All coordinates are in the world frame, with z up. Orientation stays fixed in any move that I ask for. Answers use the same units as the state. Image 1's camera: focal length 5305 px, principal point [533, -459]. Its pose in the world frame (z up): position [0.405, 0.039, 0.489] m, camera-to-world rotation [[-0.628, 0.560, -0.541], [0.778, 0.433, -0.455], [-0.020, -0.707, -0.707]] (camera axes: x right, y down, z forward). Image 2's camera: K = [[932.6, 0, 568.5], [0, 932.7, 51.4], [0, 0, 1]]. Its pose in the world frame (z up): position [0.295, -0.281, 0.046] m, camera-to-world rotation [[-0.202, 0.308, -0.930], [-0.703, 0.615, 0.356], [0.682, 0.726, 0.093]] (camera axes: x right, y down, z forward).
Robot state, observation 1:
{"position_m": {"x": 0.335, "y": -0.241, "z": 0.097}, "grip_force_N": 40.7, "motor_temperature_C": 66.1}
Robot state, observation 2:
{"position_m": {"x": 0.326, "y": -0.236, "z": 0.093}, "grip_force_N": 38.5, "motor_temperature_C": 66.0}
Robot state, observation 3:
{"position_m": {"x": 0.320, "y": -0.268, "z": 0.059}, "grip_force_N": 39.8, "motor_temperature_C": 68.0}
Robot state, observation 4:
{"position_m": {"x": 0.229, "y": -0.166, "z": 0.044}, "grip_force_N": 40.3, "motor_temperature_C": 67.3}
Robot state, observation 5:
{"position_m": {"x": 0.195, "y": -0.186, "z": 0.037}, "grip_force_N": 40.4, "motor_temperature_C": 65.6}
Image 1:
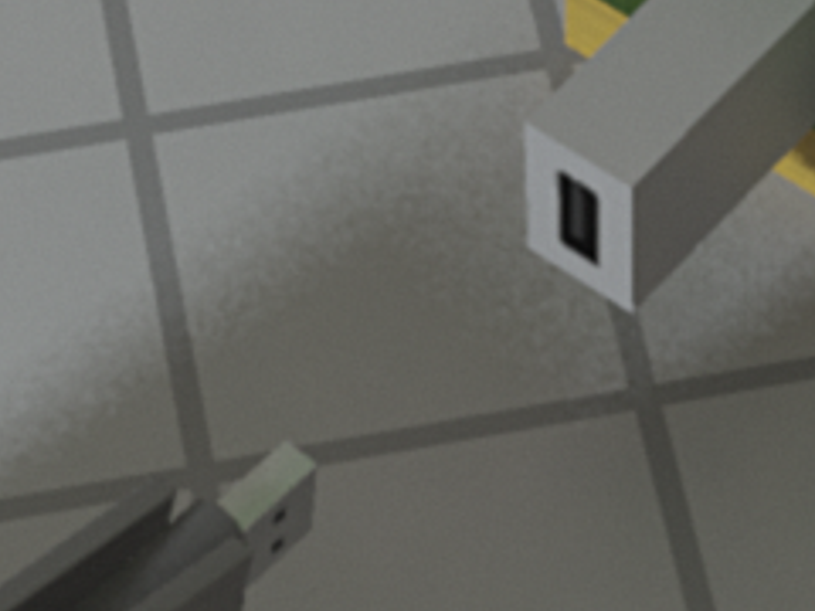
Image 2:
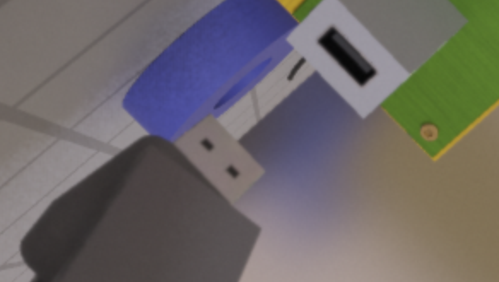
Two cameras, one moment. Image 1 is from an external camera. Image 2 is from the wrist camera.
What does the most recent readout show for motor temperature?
65.6 C
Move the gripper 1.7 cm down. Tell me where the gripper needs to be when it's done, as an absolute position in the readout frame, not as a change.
{"x": 0.195, "y": -0.186, "z": 0.020}
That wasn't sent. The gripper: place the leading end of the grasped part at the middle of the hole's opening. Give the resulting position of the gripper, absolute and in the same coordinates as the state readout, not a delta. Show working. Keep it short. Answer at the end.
Now at {"x": 0.195, "y": -0.186, "z": 0.037}
Move by {"x": -0.045, "y": 0.001, "z": -0.001}
x: 0.195 - 0.045 = 0.150
y: -0.186 + 0.001 = -0.185
z: 0.037 - 0.001 = 0.036
So: {"x": 0.150, "y": -0.185, "z": 0.036}
